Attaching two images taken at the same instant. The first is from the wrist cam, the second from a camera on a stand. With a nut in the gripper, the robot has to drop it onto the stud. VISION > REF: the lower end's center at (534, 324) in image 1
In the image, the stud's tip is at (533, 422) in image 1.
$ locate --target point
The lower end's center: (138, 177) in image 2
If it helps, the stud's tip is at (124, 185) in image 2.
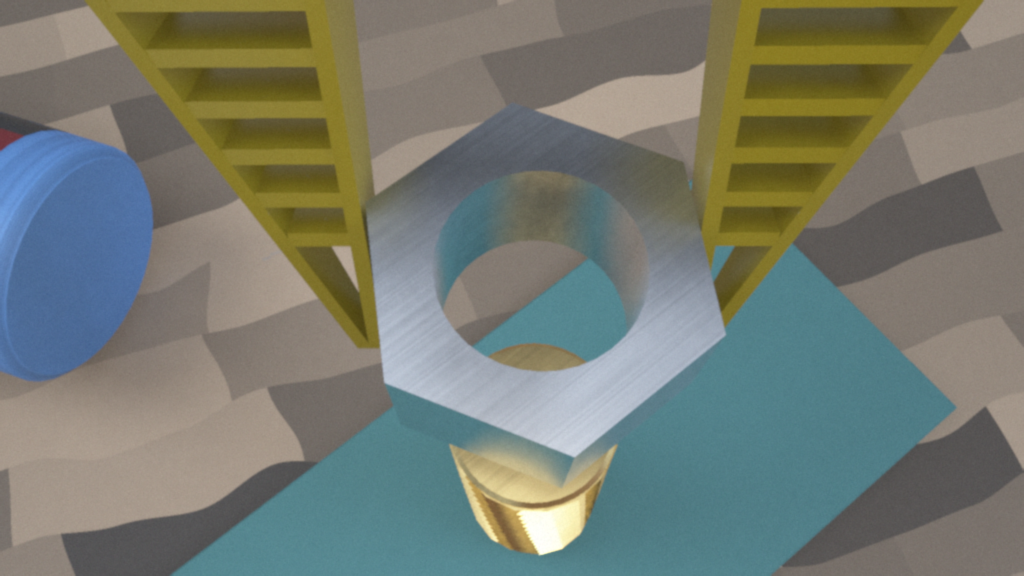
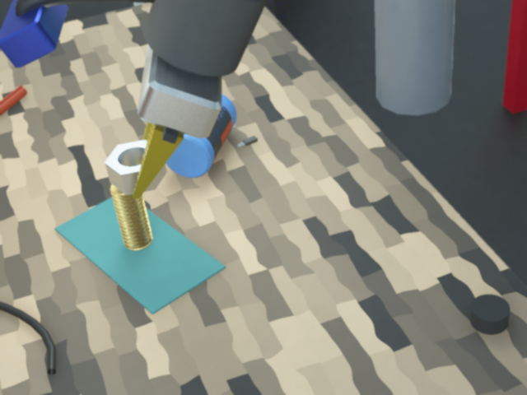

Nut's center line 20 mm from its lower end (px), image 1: (541, 268)
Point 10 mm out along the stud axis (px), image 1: (533, 403)
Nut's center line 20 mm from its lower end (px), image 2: (133, 157)
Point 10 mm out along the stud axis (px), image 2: (122, 174)
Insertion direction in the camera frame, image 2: [0.09, 0.79, 0.61]
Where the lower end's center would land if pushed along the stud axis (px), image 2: (140, 183)
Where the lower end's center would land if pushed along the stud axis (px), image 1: (534, 338)
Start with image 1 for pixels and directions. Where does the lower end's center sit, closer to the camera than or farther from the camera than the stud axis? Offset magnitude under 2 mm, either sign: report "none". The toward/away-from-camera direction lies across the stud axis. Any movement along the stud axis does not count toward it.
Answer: Farther
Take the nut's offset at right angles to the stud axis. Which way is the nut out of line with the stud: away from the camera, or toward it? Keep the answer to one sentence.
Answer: It is out of line away from the camera.
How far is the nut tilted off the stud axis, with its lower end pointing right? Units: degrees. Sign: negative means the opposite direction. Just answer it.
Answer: -2
